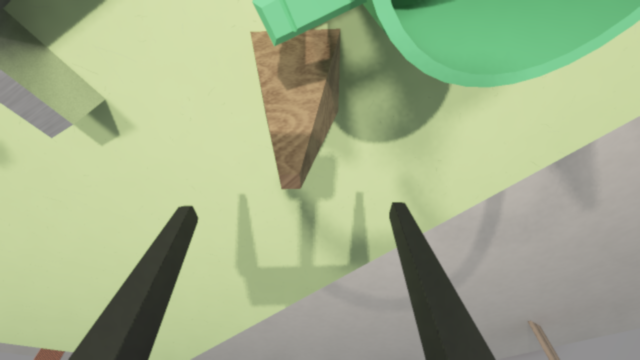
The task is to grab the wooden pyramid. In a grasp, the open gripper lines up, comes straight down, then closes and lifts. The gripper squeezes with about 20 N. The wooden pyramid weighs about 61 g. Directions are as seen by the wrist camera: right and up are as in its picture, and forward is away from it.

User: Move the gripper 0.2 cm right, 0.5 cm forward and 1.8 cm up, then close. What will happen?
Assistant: The fingers miss it, and close on air.

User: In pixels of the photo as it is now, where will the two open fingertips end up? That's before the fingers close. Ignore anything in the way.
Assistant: [204, 173] and [391, 170]
